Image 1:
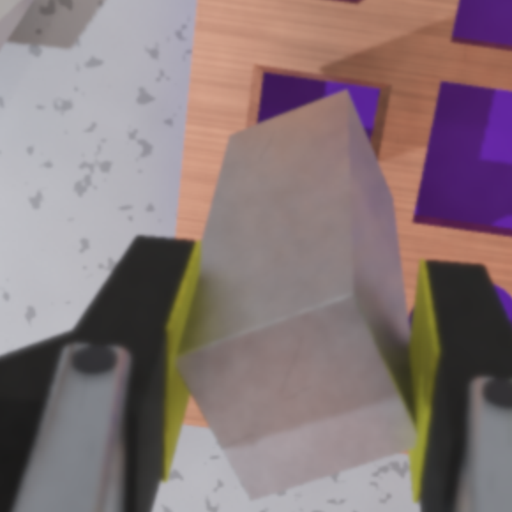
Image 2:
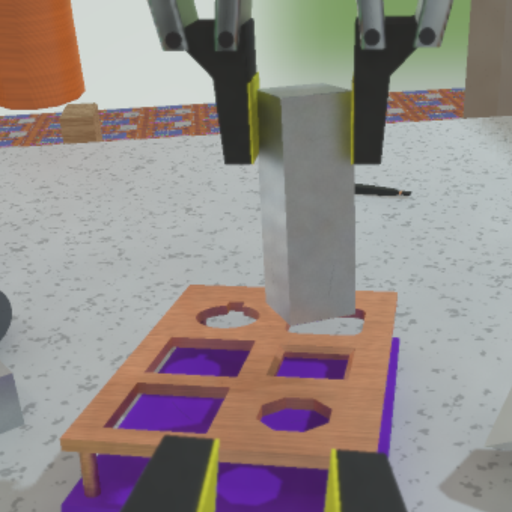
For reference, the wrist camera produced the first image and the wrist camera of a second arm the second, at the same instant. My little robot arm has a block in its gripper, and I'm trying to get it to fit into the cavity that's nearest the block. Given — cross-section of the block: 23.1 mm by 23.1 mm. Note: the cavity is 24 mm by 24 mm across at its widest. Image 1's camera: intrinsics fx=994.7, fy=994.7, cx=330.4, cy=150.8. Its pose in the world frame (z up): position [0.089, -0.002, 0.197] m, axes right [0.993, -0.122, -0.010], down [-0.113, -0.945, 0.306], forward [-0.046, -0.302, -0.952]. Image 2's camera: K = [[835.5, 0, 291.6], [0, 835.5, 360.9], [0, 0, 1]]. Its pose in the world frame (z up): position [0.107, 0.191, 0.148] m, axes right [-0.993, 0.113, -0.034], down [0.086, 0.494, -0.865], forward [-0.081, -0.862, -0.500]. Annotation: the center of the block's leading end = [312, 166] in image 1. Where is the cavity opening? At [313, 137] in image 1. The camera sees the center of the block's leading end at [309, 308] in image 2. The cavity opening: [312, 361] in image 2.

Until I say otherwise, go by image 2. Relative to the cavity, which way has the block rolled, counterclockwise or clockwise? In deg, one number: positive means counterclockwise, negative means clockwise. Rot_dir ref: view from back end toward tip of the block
+31

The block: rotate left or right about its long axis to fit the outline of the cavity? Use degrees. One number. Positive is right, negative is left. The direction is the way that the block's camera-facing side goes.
-31

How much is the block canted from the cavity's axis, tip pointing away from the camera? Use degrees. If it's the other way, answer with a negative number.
+1

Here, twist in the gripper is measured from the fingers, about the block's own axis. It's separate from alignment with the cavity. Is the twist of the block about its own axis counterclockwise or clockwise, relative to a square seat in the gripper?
Counterclockwise

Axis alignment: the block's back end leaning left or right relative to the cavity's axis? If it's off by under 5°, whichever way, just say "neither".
neither

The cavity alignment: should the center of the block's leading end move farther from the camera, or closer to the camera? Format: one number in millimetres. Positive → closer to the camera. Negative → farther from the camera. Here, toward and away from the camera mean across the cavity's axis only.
-3

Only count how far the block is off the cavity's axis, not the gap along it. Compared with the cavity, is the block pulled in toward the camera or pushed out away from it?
Pulled in

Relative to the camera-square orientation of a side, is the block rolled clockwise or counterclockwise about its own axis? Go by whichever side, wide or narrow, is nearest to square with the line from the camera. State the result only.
Counterclockwise
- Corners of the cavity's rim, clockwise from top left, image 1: [262, 75], [380, 92], [361, 197], [248, 181]
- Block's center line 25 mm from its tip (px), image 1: [309, 227]
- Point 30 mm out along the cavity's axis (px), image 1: [306, 204]
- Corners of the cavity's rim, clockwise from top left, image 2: [284, 346], [349, 349], [342, 377], [272, 373]
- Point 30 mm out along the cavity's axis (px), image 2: [311, 279]
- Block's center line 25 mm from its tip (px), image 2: [307, 236]
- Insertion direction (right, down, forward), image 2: [0.02, 0.92, 0.40]
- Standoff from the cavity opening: 21 mm
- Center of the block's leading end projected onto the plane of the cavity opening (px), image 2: [310, 365]
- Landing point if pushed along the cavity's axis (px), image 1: [316, 123]

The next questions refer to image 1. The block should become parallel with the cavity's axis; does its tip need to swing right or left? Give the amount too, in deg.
1° right
